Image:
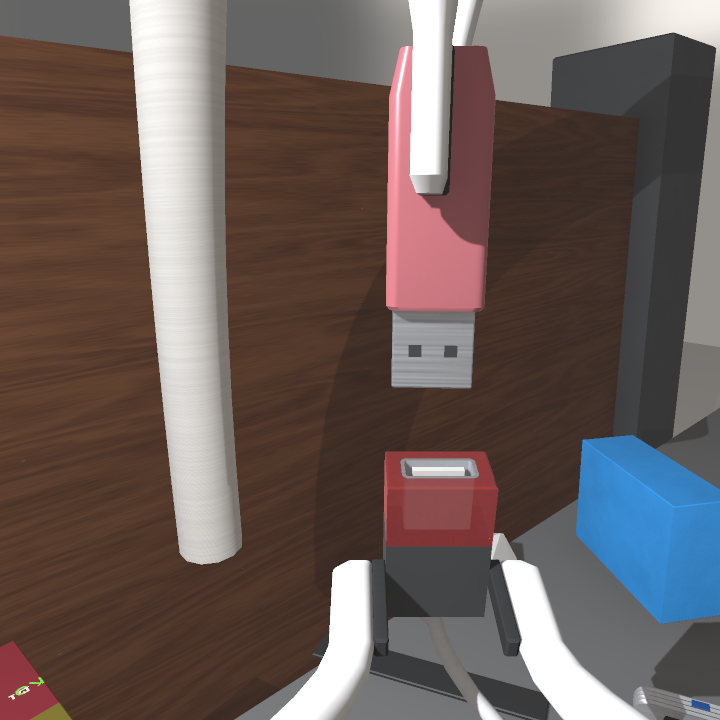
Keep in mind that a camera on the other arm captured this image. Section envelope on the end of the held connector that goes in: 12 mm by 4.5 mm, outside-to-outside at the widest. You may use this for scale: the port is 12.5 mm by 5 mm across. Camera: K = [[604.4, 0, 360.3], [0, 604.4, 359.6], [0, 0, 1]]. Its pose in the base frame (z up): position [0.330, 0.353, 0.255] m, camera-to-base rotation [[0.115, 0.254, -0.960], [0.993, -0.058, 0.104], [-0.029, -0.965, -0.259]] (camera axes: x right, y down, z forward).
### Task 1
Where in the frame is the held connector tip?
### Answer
(430, 384)

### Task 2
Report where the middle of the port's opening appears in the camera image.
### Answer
(439, 468)

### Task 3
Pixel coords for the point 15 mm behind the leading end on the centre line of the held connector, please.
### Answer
(433, 286)

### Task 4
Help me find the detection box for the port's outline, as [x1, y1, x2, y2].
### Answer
[404, 460, 475, 476]

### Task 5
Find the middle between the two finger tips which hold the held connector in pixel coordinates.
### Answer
(437, 197)

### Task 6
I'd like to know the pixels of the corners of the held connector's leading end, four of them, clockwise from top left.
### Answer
(391, 380), (467, 381), (471, 389), (391, 387)

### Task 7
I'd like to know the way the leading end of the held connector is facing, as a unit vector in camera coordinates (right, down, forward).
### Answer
[-0.01, 0.97, 0.22]

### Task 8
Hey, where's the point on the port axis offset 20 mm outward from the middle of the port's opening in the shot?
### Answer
(445, 369)

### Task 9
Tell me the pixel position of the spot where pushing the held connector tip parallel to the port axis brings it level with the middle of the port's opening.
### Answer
(424, 500)

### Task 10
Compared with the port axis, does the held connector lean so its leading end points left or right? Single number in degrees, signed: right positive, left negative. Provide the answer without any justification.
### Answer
1

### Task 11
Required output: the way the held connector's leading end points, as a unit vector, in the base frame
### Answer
[0.03, -0.04, -1.00]

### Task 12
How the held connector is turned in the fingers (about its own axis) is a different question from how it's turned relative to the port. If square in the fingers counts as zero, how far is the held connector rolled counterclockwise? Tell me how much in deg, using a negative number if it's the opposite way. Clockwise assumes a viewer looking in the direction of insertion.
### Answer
10

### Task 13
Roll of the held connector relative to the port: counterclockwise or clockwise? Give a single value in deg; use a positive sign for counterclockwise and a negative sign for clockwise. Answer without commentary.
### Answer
-2

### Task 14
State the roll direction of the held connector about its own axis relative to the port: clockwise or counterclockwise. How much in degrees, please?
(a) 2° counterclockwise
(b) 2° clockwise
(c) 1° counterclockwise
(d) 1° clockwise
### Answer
b

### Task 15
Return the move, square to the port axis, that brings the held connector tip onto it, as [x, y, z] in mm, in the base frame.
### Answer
[-8.9, 4.7, 1.4]

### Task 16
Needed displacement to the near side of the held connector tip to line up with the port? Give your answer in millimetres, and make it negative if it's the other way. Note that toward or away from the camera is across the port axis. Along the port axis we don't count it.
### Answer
-9.9

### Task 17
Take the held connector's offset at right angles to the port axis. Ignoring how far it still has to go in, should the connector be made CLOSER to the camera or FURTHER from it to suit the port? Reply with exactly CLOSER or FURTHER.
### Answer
FURTHER

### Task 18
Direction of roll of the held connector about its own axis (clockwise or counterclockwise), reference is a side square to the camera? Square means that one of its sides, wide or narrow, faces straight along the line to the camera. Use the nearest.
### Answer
counterclockwise

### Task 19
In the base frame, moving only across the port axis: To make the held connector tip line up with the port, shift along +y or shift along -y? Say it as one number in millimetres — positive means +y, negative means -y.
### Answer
4.7

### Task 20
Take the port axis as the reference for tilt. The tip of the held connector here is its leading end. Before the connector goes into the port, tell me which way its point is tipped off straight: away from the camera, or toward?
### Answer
Toward

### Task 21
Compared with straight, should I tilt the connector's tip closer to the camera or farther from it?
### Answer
Farther from the camera.

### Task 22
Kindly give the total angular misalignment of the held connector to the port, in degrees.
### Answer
11°
